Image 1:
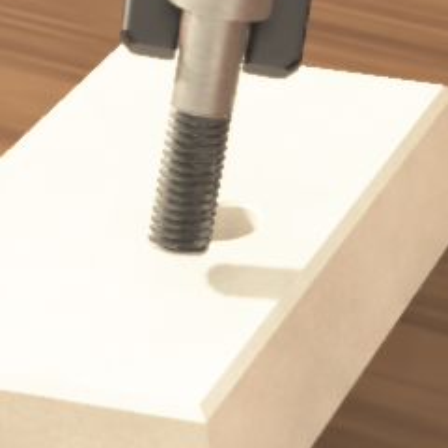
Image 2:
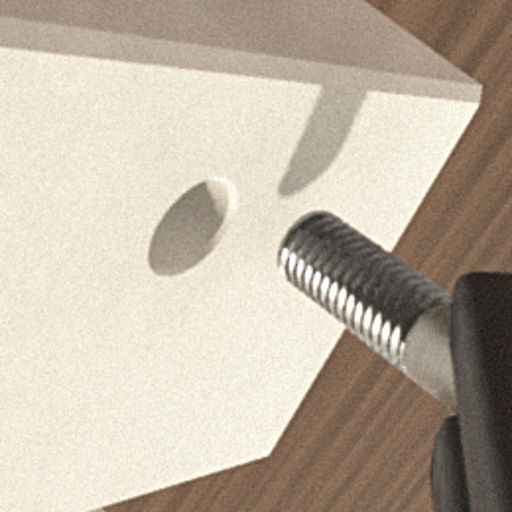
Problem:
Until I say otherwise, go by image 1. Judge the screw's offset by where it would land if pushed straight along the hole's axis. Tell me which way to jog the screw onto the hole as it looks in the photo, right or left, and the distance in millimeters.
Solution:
Right, 6 millimeters
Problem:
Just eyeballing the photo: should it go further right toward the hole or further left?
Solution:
It should go further right.
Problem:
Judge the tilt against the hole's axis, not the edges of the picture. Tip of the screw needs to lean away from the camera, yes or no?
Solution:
Yes
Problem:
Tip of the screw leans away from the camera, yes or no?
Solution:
No
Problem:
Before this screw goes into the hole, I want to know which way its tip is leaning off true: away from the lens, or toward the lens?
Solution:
Toward the lens
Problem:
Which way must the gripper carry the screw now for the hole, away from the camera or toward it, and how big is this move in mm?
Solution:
Away from the camera, 12 mm.
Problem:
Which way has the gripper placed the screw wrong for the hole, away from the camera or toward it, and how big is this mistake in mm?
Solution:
Toward the camera, 12 mm.
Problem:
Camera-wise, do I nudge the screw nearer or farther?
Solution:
farther
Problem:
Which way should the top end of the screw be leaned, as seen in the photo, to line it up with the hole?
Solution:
Left
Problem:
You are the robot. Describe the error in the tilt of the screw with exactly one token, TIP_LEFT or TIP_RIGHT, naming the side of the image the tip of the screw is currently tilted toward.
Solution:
TIP_LEFT
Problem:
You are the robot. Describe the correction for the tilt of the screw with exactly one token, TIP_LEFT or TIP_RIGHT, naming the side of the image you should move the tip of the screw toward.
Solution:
TIP_RIGHT
